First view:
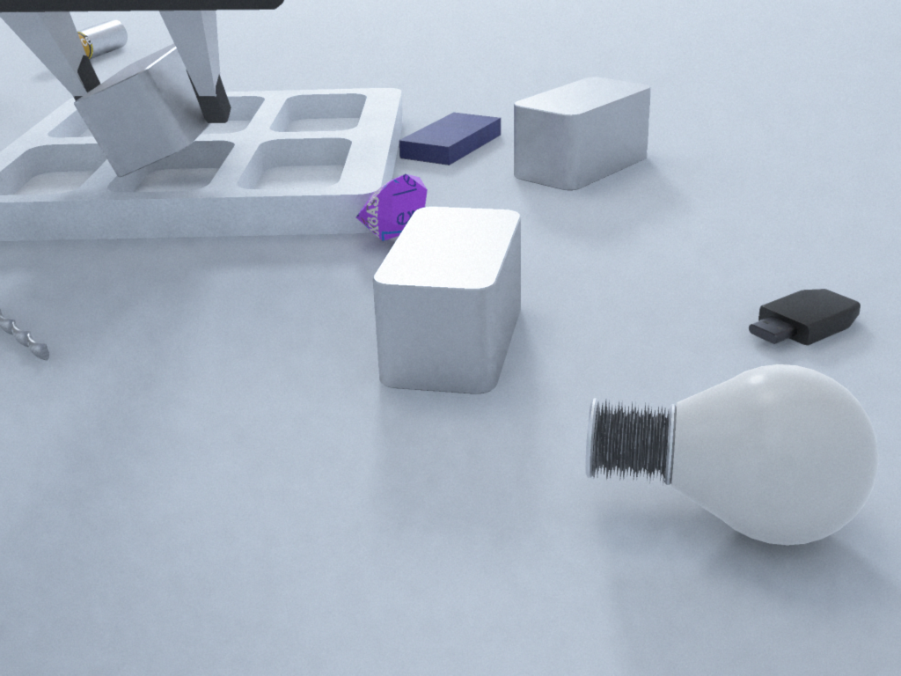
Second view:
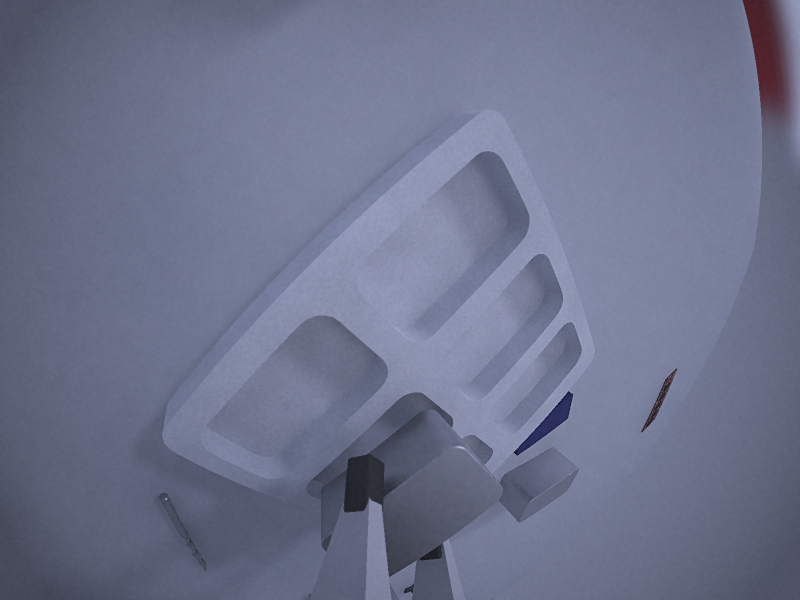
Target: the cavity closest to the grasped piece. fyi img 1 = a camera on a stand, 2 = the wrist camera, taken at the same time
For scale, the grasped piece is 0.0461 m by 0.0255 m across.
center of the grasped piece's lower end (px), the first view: x=176, y=140
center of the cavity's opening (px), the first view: x=174, y=164
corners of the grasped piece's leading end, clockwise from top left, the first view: x=113, y=180, x=166, y=132, x=232, y=103, x=186, y=148
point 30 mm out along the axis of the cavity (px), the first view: x=159, y=67
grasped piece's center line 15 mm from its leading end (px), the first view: x=150, y=95
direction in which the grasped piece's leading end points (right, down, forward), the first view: [0.41, 0.82, 0.40]
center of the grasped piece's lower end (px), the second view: x=396, y=475
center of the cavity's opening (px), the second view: x=382, y=459
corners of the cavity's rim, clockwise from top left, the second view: x=298, y=491, x=413, y=385, x=459, y=422, x=359, y=512
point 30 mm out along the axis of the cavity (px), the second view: x=427, y=529
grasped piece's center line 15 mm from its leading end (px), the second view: x=406, y=503
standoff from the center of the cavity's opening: 8 mm
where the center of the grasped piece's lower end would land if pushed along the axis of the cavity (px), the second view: x=386, y=459
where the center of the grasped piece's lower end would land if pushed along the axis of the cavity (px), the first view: x=179, y=163
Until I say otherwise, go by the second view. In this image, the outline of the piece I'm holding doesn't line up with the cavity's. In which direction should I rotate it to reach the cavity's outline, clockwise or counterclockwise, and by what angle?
Counterclockwise, 5.5°.
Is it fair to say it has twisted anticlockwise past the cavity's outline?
No
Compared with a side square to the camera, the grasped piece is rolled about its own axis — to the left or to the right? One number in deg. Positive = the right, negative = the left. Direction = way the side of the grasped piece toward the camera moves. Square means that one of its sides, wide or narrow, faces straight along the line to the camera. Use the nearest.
-24.1
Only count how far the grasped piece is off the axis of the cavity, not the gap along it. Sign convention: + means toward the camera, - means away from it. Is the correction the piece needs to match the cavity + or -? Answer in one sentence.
The correction is +.
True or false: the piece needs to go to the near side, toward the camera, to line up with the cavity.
True
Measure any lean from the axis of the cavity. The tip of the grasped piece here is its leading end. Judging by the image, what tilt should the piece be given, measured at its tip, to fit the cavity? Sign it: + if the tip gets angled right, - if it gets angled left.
-7.4°
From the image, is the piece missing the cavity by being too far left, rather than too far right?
No
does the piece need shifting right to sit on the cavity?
no
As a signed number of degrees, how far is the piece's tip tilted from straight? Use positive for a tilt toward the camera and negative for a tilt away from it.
-21.5°
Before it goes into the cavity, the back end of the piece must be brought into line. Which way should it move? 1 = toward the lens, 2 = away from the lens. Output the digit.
2
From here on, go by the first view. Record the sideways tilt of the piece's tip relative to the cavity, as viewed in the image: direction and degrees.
Right, 21.6°
